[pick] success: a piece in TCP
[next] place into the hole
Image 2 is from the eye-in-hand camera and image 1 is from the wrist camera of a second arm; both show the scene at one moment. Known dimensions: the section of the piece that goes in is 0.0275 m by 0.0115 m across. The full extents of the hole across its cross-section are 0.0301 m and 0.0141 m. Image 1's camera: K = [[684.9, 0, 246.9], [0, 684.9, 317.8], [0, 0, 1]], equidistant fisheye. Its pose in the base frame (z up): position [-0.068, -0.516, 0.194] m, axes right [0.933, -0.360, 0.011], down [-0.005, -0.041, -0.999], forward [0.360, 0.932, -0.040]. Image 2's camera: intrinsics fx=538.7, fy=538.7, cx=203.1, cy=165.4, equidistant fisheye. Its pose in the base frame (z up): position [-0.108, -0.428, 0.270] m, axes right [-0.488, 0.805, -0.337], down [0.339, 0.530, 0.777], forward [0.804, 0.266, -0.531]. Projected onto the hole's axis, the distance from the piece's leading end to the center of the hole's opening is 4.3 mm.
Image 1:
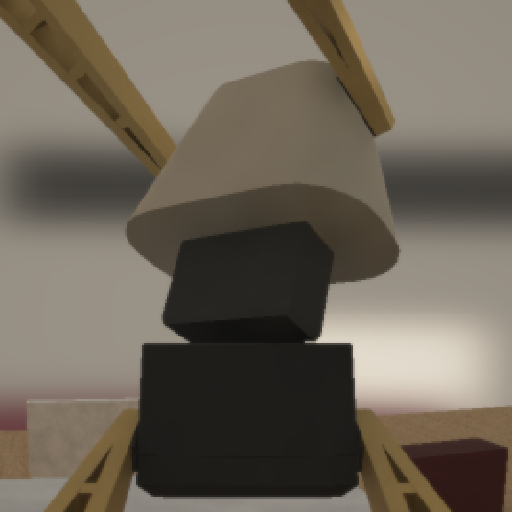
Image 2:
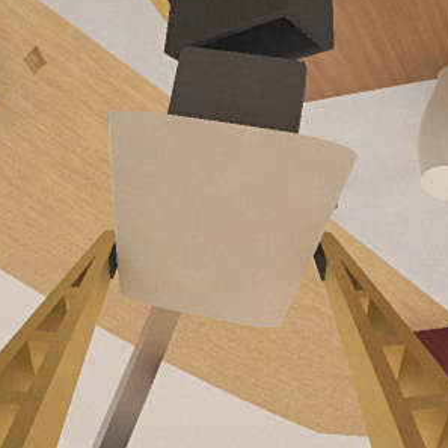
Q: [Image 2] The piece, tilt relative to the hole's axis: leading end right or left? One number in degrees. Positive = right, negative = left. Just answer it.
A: 6.4
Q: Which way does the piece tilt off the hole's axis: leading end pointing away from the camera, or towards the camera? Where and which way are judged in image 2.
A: towards
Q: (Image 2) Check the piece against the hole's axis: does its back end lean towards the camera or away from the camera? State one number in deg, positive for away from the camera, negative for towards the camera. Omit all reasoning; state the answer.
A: 9.4
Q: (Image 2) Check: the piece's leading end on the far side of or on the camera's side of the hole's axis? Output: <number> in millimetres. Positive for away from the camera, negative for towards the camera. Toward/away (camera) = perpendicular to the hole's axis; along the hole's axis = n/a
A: -3
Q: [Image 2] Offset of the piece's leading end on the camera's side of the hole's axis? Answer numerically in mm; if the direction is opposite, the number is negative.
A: 3
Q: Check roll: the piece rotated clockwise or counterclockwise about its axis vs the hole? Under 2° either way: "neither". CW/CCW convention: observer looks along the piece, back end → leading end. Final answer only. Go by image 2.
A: clockwise
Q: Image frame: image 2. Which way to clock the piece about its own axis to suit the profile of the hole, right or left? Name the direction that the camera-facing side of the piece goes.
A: left
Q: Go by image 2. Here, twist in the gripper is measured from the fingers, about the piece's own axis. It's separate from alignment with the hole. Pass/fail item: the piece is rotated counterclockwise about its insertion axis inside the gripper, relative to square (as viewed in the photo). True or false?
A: True
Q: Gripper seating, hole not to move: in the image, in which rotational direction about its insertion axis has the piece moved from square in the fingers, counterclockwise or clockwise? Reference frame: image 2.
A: Counterclockwise
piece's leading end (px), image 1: [237, 333]
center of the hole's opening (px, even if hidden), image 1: [247, 359]
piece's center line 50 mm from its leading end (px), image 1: [283, 120]
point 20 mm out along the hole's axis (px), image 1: [247, 258]
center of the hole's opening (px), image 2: [246, 51]
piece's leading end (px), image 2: [246, 61]
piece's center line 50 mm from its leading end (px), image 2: [204, 286]
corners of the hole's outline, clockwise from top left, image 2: [178, 55], [284, 18], [318, 48], [216, 78]
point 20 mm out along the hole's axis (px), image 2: [241, 131]
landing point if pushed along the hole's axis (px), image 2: [247, 45]
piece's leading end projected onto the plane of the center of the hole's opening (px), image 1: [237, 356]
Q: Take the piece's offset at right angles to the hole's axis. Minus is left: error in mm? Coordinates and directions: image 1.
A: -2 mm
